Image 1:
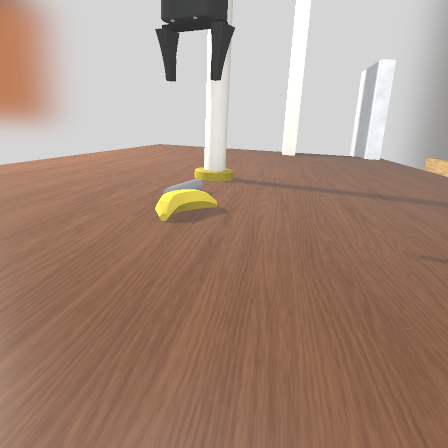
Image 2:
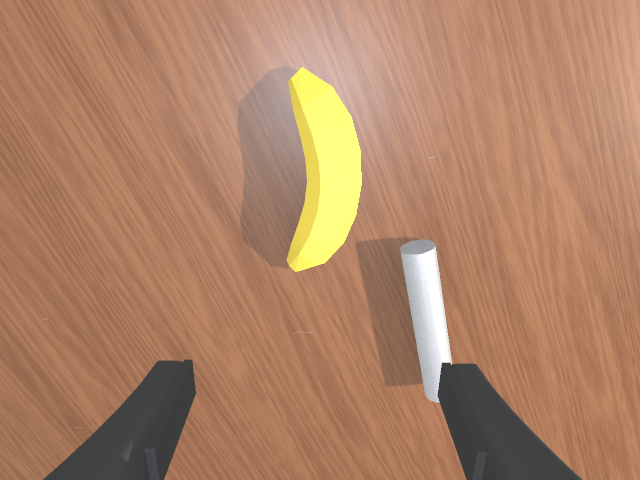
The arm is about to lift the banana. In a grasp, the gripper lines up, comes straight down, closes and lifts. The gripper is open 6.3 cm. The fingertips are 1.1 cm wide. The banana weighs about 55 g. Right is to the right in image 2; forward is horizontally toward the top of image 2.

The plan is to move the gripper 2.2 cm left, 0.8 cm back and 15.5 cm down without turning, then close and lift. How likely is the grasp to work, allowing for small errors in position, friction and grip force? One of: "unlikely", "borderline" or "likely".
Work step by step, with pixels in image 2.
Open fingertips: (226, 214) and (335, 215)
Their height above the table: 1.6 cm
Way in: a finger hits the banana at (337, 212).
Answer: unlikely

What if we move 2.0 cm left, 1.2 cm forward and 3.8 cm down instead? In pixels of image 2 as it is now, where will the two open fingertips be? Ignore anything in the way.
(161, 268) and (354, 270)

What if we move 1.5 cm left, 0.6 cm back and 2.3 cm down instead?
(167, 343) and (370, 345)

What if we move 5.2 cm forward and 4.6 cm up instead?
(53, 275) and (572, 281)

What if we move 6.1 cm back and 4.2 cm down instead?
(237, 434) and (398, 435)
